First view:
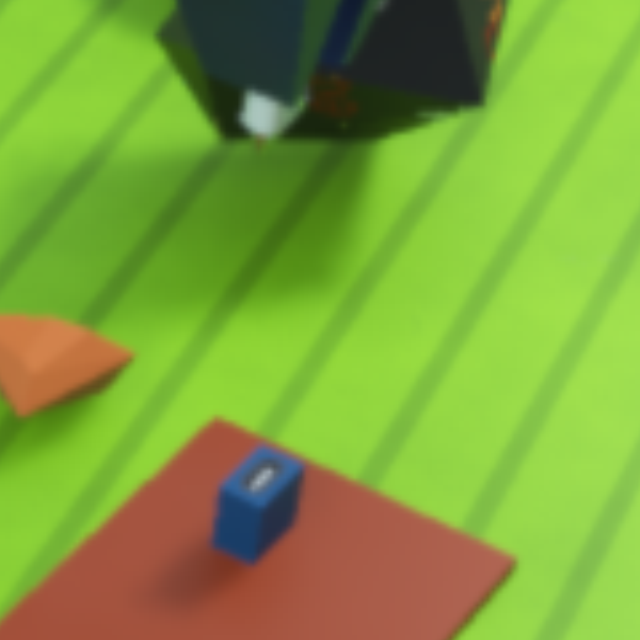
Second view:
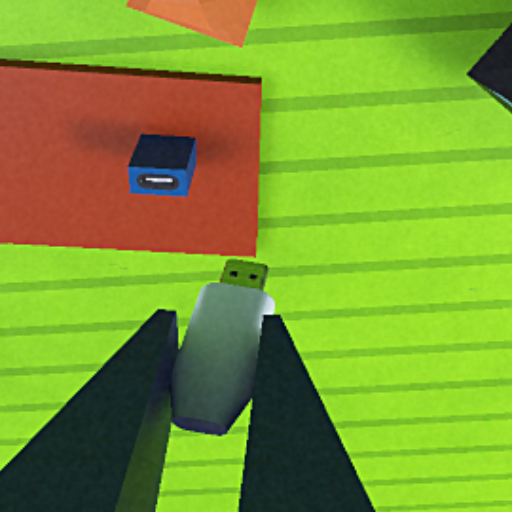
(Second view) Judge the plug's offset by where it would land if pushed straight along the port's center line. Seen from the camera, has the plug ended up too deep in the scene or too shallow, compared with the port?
Too shallow

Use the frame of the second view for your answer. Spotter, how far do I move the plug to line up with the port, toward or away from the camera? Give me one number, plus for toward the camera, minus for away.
-27.5 mm

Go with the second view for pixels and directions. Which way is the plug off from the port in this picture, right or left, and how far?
Right, 23.2 mm

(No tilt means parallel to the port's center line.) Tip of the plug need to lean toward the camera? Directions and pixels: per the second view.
No

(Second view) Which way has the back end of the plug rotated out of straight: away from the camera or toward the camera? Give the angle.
Away from the camera, 9°

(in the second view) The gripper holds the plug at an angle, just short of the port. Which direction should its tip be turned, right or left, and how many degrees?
Left, 6 degrees

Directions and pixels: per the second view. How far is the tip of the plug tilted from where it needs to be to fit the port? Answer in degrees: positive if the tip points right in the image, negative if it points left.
+6°
